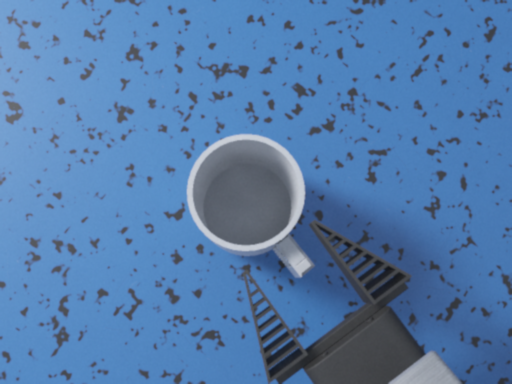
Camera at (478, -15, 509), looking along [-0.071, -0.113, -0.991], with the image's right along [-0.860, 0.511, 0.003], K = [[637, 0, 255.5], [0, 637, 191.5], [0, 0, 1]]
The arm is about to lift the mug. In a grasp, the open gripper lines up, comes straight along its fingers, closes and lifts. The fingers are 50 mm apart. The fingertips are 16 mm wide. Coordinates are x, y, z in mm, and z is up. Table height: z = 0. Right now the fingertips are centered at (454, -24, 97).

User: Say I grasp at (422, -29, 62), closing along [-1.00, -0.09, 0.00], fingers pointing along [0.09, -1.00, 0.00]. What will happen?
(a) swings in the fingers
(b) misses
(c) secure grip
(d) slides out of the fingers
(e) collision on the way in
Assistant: e
